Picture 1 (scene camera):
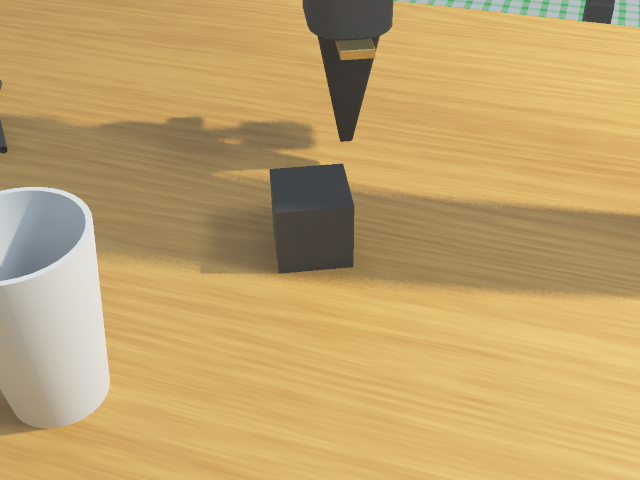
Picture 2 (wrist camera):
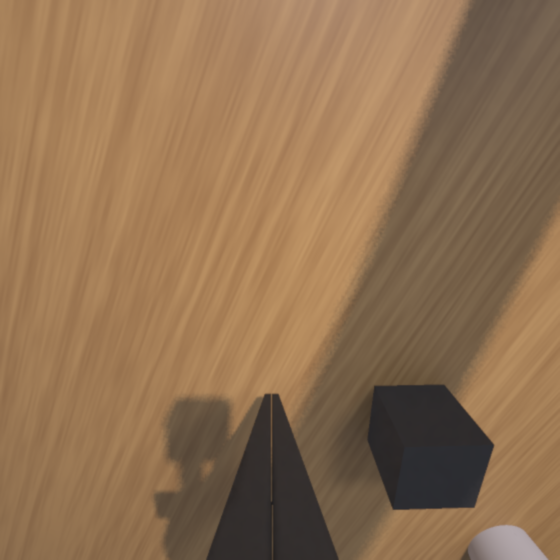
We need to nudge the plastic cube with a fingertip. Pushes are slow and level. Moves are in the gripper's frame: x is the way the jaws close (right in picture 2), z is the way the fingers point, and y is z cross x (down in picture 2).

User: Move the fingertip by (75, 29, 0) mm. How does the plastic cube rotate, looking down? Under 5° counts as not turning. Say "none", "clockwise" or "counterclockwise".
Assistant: none

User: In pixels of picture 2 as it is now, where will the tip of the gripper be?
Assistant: (398, 436)

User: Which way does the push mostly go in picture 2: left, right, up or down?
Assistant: right

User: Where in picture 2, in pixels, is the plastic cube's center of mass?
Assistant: (420, 442)

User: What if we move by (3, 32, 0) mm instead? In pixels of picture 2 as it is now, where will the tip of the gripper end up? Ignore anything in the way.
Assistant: (276, 442)

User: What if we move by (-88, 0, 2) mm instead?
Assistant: (111, 398)
